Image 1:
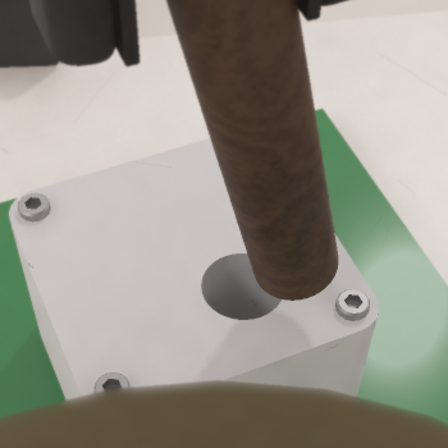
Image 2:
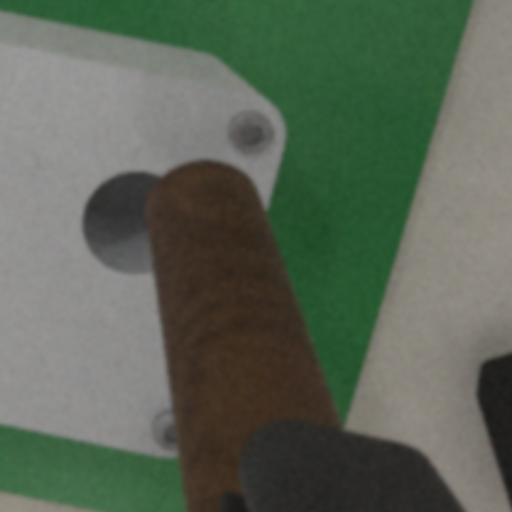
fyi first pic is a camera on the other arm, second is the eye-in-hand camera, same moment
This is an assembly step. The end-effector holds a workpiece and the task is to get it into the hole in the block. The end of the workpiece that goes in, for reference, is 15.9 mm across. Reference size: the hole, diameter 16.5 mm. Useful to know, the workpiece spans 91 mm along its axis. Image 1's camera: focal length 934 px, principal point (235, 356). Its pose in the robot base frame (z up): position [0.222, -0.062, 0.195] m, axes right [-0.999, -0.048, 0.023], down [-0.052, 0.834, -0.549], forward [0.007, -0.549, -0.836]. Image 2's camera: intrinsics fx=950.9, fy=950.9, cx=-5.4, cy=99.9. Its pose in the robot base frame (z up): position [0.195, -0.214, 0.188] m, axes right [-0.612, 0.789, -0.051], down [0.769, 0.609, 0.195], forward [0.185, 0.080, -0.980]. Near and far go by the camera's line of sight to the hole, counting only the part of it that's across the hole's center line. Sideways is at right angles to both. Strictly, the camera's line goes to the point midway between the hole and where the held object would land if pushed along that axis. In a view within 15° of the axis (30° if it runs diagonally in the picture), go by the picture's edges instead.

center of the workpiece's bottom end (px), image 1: (295, 262)
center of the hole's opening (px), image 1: (243, 285)
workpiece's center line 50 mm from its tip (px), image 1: (249, 72)
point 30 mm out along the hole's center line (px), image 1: (248, 177)
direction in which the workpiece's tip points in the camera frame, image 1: [0.18, 0.44, 0.88]
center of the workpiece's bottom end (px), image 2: (202, 210)
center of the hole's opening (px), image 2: (136, 223)
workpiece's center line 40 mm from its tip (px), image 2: (253, 418)
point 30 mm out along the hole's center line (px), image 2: (159, 303)
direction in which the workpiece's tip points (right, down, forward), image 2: [0.07, -0.42, 0.90]
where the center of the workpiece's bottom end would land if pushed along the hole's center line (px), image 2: (190, 187)
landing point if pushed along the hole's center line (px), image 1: (291, 299)
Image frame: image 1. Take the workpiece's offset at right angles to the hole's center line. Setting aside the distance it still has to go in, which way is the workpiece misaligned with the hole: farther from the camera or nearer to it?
Nearer
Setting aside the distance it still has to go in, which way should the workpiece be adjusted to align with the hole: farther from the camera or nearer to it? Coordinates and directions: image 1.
Farther
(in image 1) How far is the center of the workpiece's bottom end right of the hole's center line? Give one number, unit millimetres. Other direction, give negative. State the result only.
10
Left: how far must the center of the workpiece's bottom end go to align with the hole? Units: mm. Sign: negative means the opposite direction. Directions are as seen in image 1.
10
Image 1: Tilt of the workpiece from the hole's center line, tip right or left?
right
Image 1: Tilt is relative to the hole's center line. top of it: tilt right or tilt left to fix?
right
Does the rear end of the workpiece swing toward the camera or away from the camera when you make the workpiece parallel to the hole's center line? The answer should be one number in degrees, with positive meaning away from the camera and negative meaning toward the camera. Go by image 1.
8
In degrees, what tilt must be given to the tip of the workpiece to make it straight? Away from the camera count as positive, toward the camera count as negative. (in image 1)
-8°
